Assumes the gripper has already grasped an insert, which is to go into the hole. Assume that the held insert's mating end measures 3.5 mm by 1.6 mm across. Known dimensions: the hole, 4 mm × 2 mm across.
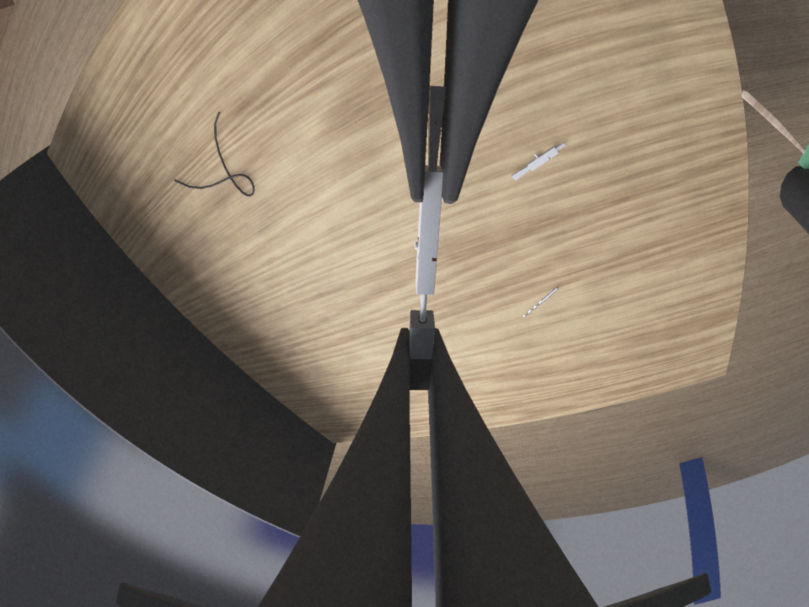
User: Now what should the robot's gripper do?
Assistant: It's lined up and straight, so push it straight in.
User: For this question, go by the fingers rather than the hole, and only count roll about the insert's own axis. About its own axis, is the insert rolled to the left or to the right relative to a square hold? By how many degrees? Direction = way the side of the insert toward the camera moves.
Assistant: Unclear from this view: probably between 27 degrees left and 5 degrees right. A closer look or another angle would help.
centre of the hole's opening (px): [422, 318]
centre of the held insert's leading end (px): [422, 318]
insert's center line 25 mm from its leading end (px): [428, 232]
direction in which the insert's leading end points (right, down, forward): [-0.04, 0.84, 0.54]
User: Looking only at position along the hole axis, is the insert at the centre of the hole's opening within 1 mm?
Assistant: yes
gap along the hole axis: 0 mm
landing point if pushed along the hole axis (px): [422, 318]
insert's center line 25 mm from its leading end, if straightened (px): [428, 232]
